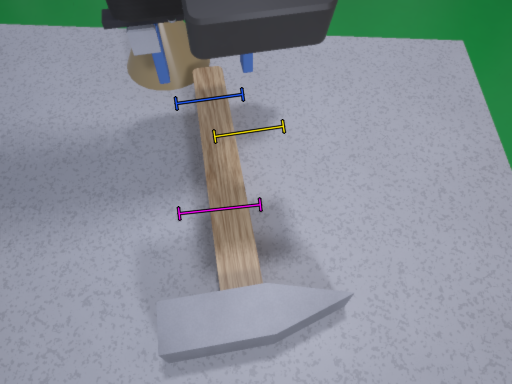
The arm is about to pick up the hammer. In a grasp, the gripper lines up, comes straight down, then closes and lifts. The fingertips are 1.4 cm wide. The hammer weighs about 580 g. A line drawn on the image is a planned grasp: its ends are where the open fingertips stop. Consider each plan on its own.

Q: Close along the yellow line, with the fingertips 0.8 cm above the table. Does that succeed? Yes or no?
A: No

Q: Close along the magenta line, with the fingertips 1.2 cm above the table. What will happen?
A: It swings in the fingers, since they grip too far from its center of mass.
